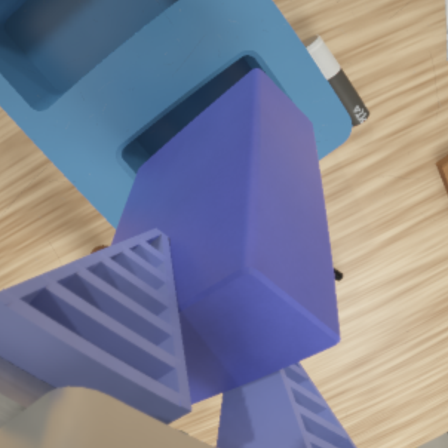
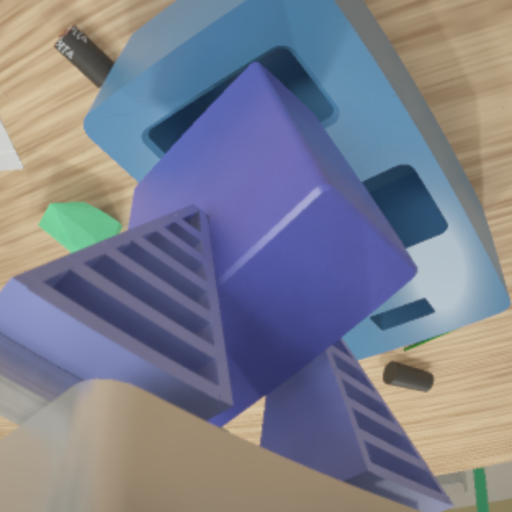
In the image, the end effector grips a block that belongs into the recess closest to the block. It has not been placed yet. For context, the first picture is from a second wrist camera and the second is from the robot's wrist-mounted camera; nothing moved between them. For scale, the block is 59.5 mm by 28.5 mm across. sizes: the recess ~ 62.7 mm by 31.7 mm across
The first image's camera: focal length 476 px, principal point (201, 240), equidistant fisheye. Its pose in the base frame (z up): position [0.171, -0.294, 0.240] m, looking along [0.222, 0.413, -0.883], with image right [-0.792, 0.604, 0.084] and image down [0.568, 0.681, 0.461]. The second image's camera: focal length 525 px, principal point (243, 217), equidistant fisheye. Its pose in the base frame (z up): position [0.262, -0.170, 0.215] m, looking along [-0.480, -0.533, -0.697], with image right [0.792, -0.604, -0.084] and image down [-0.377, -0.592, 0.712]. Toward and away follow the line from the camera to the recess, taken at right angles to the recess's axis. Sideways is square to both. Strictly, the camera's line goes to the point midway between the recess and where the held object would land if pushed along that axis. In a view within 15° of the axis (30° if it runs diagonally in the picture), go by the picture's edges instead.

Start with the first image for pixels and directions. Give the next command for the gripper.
Tilt the block's tail end 16° to the right and 11° nearer to the camera, pivoting on its leading end. Turn it 9° clockwise, as seen from its tail end. Move the block 2.8 mm to the left and 1.3 mm nearer to the camera. Then guide it straight in.
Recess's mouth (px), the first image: (208, 135)
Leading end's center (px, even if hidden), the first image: (221, 147)
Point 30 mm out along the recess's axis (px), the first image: (217, 159)
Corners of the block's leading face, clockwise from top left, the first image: (139, 169), (257, 68), (311, 124), (192, 212)
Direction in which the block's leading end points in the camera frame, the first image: [0.11, -0.68, 0.73]
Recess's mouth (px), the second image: (236, 125)
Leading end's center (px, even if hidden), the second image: (222, 153)
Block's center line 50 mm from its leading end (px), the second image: (238, 234)
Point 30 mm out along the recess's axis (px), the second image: (227, 183)
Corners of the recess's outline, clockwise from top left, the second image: (142, 136), (285, 47), (338, 116), (198, 190)
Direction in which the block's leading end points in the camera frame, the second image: [-0.11, -0.50, 0.86]
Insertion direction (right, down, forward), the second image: [0.08, -0.71, 0.70]
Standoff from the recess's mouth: 16.0 mm
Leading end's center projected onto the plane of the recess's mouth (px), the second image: (228, 125)
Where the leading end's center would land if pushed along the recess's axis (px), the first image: (216, 135)

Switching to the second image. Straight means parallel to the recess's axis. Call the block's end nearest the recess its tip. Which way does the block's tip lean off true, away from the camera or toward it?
Away

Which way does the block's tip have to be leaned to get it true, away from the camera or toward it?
Toward
